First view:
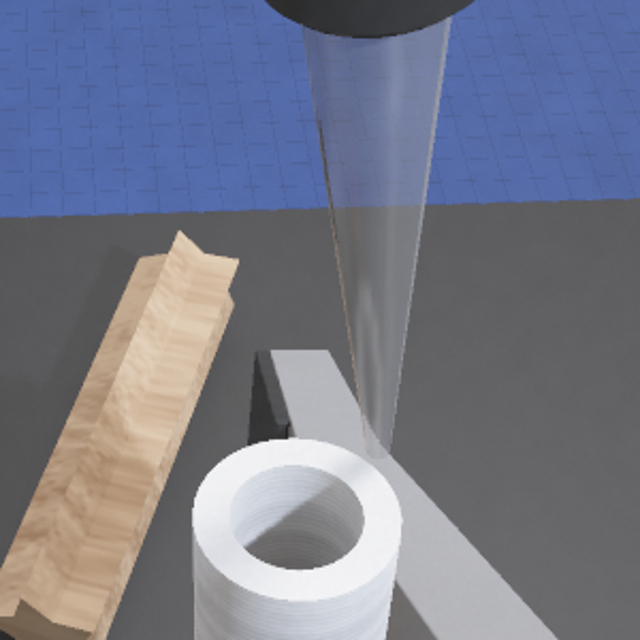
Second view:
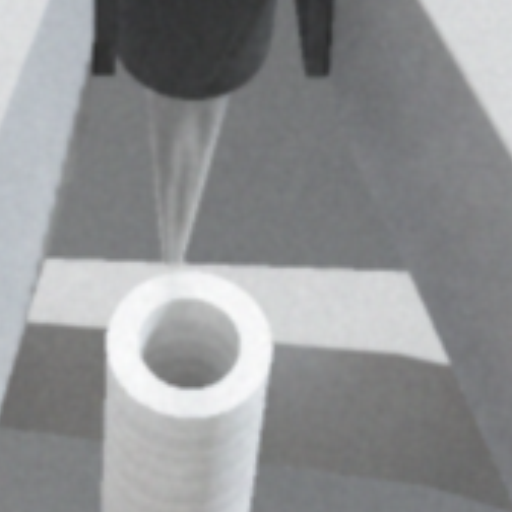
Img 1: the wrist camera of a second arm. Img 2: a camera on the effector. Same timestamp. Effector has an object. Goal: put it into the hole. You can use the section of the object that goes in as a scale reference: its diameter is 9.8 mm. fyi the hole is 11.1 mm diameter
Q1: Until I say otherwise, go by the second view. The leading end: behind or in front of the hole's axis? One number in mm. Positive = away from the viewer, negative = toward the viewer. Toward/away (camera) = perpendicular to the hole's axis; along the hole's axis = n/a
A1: 9
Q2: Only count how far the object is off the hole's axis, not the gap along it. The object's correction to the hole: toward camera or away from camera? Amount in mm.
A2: Toward camera, 9 mm.
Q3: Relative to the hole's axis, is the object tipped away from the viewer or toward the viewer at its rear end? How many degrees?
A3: toward, 6°
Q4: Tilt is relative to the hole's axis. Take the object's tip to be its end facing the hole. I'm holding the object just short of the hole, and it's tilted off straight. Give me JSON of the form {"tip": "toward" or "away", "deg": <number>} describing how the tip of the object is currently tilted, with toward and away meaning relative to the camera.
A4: {"tip": "away", "deg": 6}
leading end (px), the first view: (378, 450)
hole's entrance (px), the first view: (296, 516)
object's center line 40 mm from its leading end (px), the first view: (375, 72)
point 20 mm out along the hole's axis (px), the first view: (307, 345)
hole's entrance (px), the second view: (189, 343)
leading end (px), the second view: (172, 260)
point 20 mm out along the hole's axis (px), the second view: (198, 242)
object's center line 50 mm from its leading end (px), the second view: (192, 21)
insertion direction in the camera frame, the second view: [-0.02, 0.65, 0.76]
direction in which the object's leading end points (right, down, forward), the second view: [-0.02, 0.57, 0.82]
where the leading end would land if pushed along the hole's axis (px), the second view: (172, 264)
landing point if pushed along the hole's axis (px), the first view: (377, 455)
